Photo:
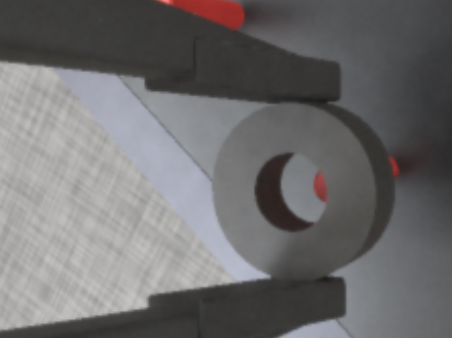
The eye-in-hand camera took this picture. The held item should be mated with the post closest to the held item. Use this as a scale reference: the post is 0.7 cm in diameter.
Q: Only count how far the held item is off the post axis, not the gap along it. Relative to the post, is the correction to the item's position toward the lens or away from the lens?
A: Toward the lens
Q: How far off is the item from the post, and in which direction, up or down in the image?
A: 0.8 mm up
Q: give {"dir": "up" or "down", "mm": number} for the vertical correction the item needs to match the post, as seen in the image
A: {"dir": "down", "mm": 0.8}
